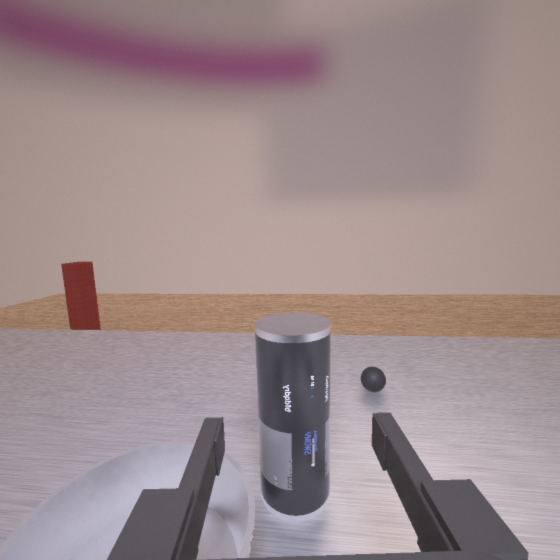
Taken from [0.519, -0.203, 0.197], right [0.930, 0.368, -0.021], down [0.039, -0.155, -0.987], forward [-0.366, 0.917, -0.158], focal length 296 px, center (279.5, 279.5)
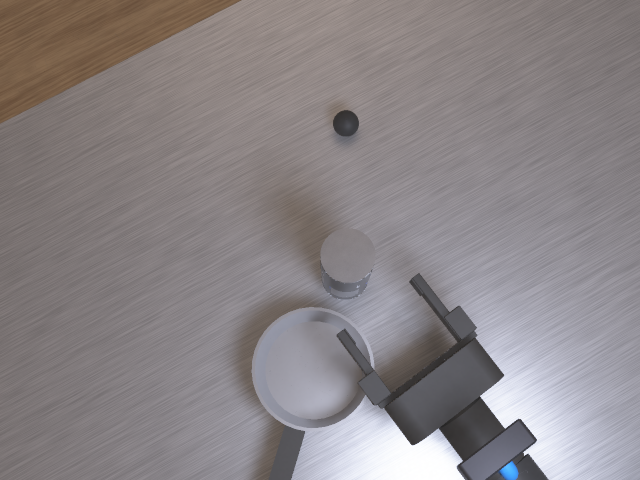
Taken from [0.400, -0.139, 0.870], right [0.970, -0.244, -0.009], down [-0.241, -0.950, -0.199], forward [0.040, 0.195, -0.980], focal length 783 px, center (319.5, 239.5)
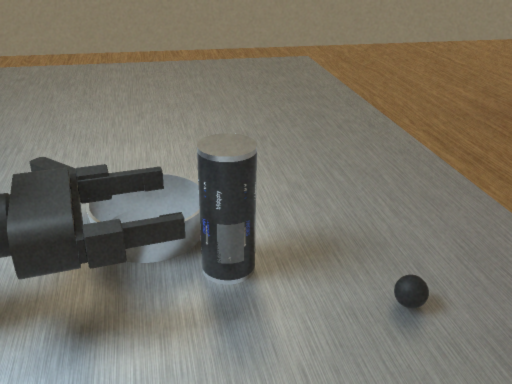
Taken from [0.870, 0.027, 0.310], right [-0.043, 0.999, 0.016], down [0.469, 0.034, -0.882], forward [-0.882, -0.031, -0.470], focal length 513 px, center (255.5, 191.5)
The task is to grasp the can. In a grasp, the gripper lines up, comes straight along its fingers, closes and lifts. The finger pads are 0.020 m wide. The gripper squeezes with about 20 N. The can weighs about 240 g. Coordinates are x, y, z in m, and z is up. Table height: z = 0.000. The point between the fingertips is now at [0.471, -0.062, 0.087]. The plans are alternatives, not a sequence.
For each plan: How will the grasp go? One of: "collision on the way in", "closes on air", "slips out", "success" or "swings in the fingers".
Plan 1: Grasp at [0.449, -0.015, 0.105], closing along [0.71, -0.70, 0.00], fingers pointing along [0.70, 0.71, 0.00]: success
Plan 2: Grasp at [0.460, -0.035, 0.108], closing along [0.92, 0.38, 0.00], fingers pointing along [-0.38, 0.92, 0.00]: slips out
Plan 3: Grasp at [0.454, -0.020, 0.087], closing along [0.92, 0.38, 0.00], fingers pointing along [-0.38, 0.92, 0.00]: success
